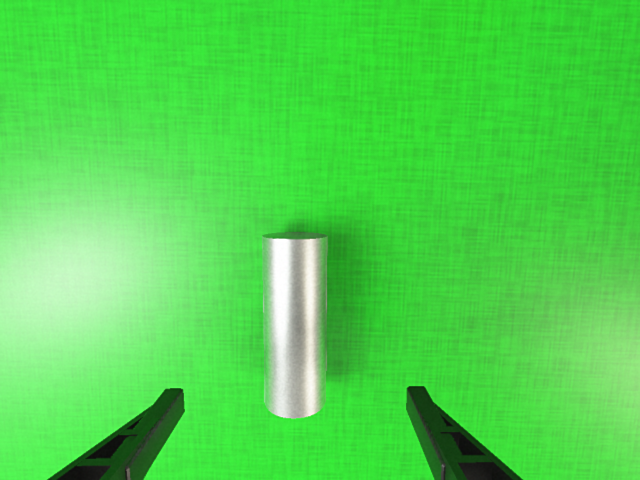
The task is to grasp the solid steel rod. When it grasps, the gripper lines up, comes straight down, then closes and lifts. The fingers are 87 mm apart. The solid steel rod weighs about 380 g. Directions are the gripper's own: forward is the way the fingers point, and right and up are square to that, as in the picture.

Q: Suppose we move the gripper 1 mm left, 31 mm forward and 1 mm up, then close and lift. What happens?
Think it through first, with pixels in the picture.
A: Open fingertips: [206, 361] and [388, 359]
Their height above the table: 7 mm
Way in: clear.
The fingers overlap it by 21 mm from their tips.
Width at the pads: 27 mm
Once gripped, the pads press on it head-on.
Weight: about 380 g
Center of mass: [295, 319], 23 mm horizontally from the middle of where it's gripped
The pads can hold that.
Answer: It's held firmly, and lifts cleanly.
